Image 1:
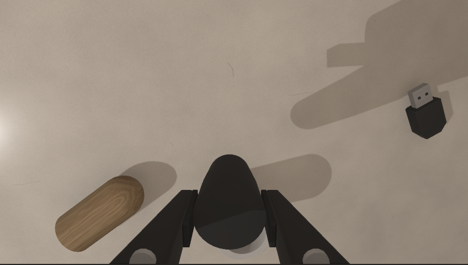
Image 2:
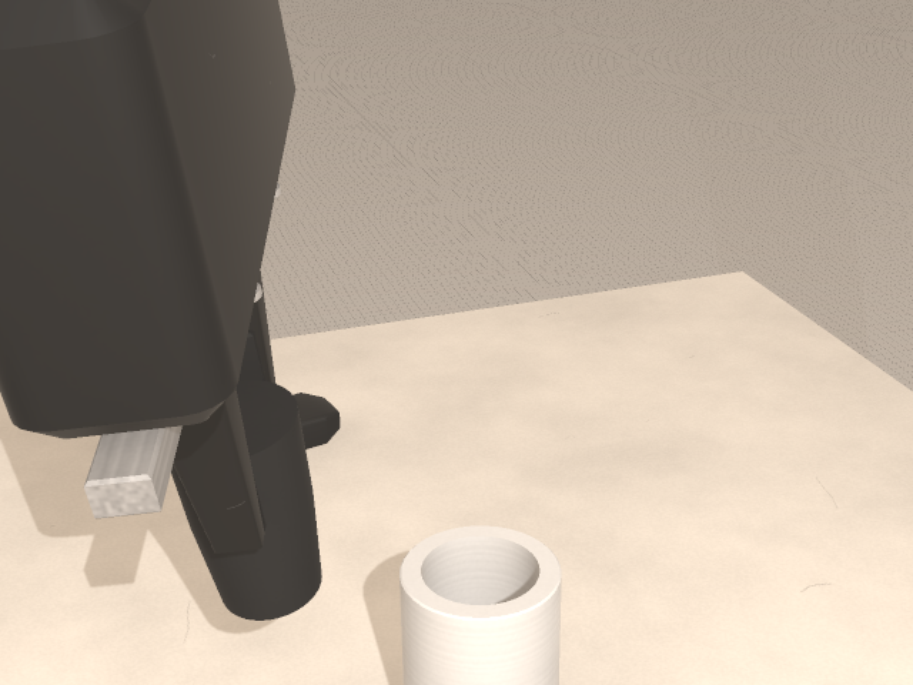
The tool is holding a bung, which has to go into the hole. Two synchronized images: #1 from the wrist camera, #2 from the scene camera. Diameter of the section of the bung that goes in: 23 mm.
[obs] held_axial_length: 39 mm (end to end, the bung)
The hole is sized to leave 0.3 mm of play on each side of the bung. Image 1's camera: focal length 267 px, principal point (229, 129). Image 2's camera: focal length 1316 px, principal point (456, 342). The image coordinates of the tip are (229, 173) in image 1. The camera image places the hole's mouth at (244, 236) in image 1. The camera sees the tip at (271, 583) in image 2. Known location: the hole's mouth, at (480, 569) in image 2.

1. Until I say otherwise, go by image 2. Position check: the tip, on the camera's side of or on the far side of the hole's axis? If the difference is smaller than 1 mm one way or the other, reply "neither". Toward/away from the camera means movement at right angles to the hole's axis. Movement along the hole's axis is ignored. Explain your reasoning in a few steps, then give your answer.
Image 2: tip at (271, 583), hole at (480, 569)
Image 1: tip at (229, 173), hole at (244, 236)
Let g be the gap along the axis, d the offset away from image 2's camera, and s the offset to the right in image 2
s ≈ -40.4 mm
In image 2 it looks -2.6 mm out along the axis: 0.82 g + 0.57 d + 0.05 s = -2.6
In image 1 it looks 0.9 mm across the axis (right is positive): 0.98 d - 0.18 s = 0.9
Solving: g = 3.8 mm, d = -6.5 mm
Answer: Camera's side
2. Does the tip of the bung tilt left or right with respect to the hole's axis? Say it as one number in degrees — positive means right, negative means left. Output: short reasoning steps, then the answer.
Tip at (271, 583)
10 mm back along its center line: (261, 544)
If it were straight, that would be at (267, 539)
The difference has a component of 6.3 px left
At about 5.42 px/mm, that's 6.3 / 5.42 = 1.2 mm
Its tail end leans asin(1.2 / 10) = 7° that way, so its tip points right
Answer: 7
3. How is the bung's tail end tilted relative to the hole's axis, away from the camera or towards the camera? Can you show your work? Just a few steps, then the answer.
Tip at (271, 583)
10 mm back along its center line: (261, 544)
If it were straight, that would be at (267, 539)
The difference has a component of 3.8 px towards the camera
At about 3.02 px/mm, that's 3.8 / 3.02 = 1.3 mm
Its tail end leans asin(1.3 / 10) = 7° that way, so its tip points away from the camera
Answer: Towards
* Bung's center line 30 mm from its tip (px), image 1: (229, 204)
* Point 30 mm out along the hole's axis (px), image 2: (479, 436)
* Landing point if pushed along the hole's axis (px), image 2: (273, 601)
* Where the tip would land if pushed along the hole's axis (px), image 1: (228, 169)
